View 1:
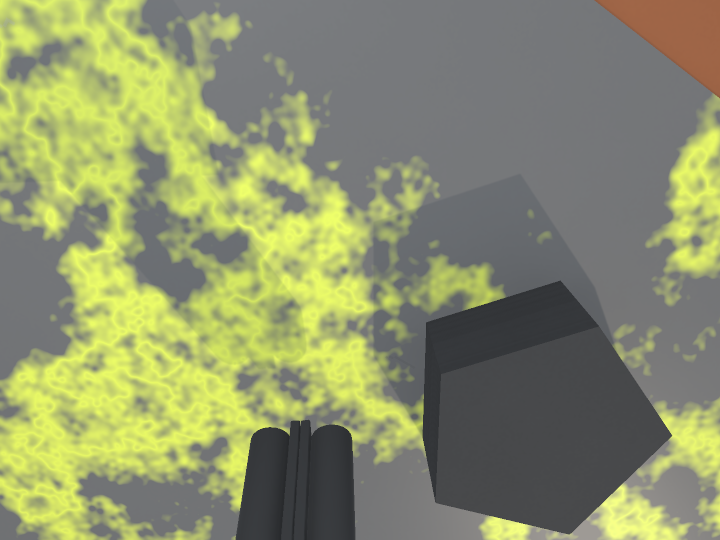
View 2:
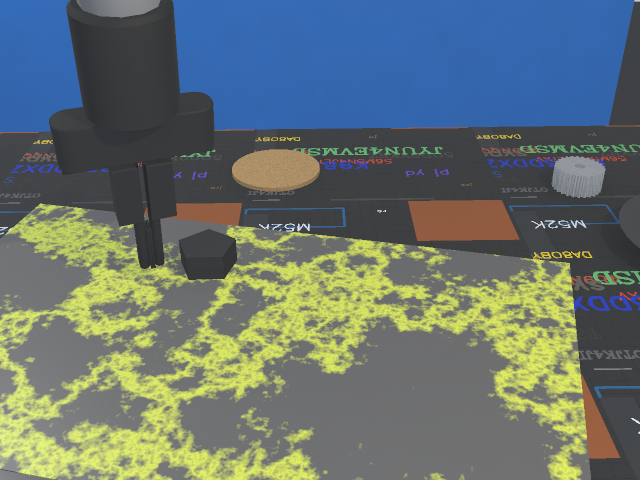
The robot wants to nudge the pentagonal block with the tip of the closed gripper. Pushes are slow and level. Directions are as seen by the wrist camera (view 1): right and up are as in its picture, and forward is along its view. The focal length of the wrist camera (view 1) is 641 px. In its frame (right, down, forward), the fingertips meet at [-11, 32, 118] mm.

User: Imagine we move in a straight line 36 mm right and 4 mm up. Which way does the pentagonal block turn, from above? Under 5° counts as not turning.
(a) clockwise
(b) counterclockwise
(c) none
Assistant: c
